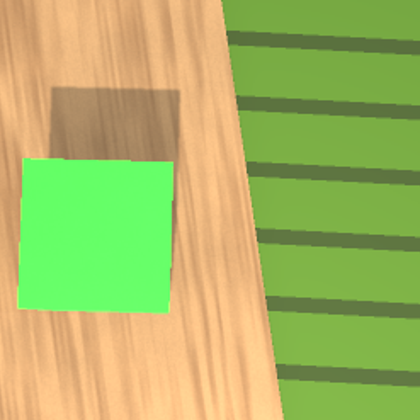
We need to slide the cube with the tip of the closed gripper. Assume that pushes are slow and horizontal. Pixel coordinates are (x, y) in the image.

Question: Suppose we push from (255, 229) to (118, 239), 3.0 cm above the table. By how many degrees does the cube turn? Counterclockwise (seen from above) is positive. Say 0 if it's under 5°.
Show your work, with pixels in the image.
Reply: In the image, it goes mostly left.
The center of mass is at (103, 244). Projected to the push's height, it's at (99, 239).
The push's line passes through the center of mass.
Pushing left, through the center of mass, slides it with almost no turn.
Answer: 0
